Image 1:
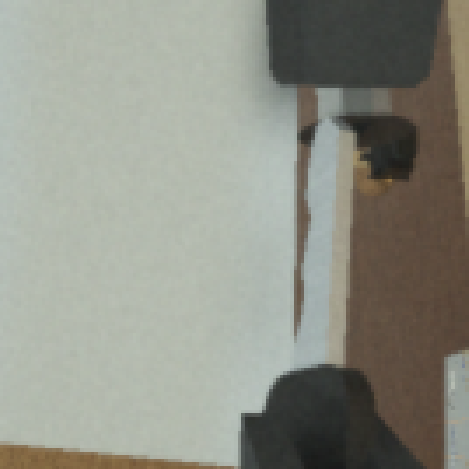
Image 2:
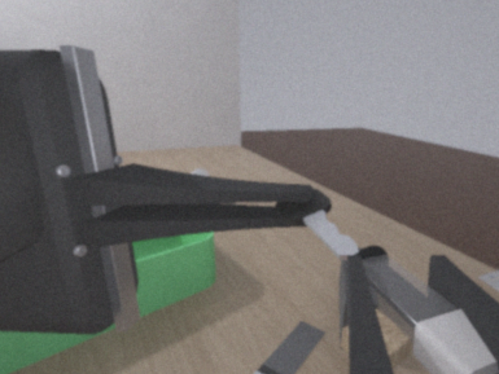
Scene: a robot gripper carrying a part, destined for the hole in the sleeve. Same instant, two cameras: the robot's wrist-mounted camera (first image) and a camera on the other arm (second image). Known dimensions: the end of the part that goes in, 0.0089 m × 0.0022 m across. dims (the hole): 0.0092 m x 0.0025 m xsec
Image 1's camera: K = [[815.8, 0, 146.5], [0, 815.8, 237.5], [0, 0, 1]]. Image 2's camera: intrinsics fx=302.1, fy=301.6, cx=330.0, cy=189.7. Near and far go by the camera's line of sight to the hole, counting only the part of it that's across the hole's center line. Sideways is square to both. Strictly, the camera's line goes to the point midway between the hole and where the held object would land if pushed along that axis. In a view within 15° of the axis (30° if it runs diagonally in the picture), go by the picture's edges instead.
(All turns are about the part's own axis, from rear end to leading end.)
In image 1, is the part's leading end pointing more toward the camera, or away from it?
away

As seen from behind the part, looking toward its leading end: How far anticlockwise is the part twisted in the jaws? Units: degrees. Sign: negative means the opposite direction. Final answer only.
-15
